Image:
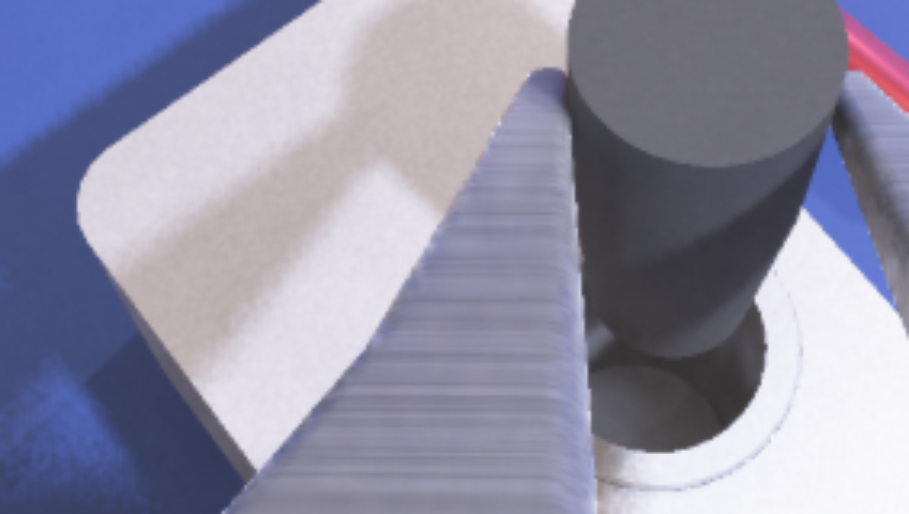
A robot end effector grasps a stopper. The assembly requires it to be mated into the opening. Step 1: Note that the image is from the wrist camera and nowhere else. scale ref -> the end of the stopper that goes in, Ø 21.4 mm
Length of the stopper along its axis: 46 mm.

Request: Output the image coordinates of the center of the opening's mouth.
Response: (654, 343)
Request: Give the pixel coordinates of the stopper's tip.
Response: (669, 282)
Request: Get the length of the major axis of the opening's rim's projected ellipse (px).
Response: 225 px
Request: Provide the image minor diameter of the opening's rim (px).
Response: 213 px
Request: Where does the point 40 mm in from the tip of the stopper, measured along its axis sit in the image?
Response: (701, 78)
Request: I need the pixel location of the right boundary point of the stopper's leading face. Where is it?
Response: (750, 298)
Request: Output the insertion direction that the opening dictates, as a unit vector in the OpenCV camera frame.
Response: [0.04, 0.38, 0.92]
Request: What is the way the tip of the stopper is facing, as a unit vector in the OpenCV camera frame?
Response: [0.03, 0.48, 0.88]
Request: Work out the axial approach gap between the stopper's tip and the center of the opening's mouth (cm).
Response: 0.11 cm
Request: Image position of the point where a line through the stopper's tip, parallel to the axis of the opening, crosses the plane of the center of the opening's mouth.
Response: (669, 286)
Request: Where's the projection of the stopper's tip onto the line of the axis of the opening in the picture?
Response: (654, 340)
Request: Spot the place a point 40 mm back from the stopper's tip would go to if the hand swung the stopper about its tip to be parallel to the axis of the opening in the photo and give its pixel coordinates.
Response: (700, 127)
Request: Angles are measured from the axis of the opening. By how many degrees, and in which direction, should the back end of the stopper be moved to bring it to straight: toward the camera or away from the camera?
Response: 6°, toward the camera
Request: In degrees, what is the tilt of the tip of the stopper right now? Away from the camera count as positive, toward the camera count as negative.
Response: -6°
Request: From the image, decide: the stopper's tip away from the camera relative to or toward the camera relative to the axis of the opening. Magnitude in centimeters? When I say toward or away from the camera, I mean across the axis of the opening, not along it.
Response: away, 0.62 cm
